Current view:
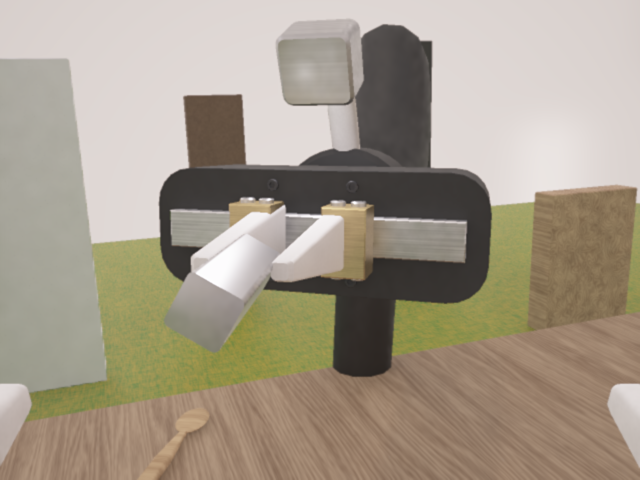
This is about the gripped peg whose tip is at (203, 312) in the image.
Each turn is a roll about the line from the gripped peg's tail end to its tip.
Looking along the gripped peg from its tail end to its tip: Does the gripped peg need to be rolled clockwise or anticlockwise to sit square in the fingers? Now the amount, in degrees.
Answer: 29.5° clockwise
